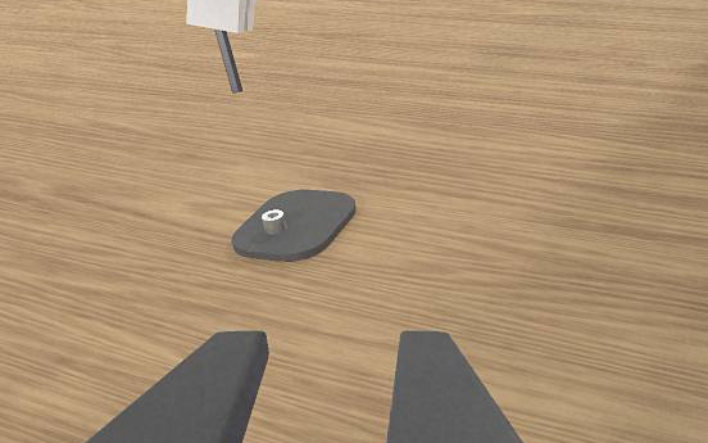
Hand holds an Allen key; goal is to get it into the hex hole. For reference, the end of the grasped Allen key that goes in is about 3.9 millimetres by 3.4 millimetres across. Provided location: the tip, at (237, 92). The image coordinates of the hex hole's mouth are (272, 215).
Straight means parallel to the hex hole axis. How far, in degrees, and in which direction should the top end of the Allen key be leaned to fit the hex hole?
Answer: 3° to the right
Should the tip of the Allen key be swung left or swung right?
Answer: It should be swung left.
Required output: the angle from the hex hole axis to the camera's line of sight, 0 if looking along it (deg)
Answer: 63
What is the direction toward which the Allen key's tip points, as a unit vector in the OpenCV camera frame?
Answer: [0.20, 0.94, 0.26]
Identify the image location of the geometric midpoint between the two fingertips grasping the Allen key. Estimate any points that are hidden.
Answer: (220, 27)
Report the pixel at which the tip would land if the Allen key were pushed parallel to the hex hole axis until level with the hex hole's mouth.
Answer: (264, 208)
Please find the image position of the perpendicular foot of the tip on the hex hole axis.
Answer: (245, 97)
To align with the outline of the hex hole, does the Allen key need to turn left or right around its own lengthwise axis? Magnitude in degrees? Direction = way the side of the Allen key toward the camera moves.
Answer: Unclear from this view: probably between 55° left and 4° left. I'd look again from closer, or from another side.
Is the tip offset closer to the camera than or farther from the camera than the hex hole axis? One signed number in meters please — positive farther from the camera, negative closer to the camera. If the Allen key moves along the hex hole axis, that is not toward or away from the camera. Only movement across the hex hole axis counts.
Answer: 0.0069
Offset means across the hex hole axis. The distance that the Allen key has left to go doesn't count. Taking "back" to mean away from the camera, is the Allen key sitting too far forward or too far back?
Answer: too far back
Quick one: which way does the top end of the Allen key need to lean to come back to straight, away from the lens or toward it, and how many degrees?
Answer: Toward the lens, 16°
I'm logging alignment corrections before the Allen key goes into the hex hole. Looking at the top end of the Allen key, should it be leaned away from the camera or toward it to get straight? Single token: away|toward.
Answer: toward
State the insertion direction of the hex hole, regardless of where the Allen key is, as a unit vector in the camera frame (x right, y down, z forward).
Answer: [0.08, 0.86, 0.50]
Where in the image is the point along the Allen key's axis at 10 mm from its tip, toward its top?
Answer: (229, 62)
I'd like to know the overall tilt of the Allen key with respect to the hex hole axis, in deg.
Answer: 16
